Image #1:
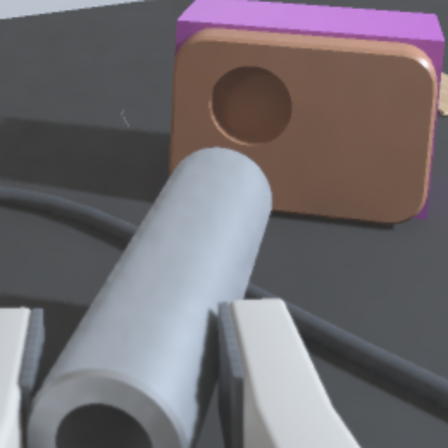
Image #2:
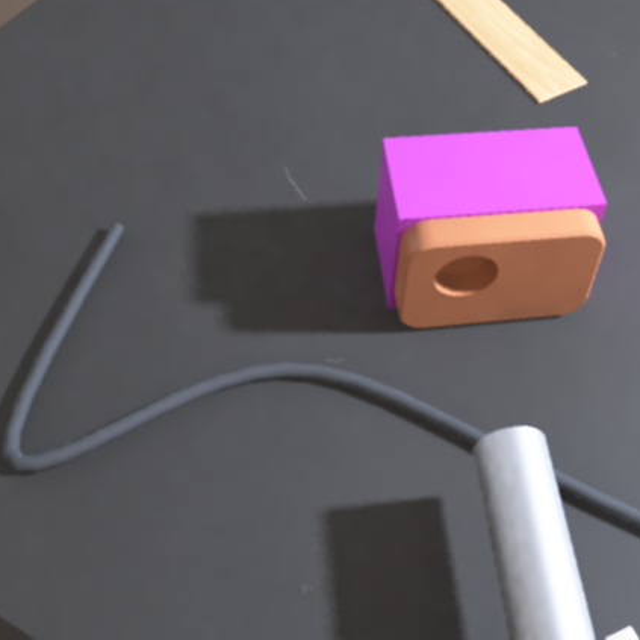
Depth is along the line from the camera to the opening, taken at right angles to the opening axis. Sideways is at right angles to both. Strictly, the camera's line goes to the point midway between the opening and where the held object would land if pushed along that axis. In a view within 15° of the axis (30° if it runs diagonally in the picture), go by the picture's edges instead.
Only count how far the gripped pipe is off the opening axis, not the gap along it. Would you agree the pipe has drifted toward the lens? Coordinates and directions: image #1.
No
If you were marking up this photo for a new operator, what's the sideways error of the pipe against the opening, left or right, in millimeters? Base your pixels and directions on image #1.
Right, 1.5 mm
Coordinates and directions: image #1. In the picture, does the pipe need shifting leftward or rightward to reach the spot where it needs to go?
It needs shifting leftward.
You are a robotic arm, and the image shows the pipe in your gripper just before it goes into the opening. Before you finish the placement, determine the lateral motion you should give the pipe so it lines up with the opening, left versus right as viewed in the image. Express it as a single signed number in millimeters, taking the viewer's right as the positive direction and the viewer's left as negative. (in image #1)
-1.5 mm
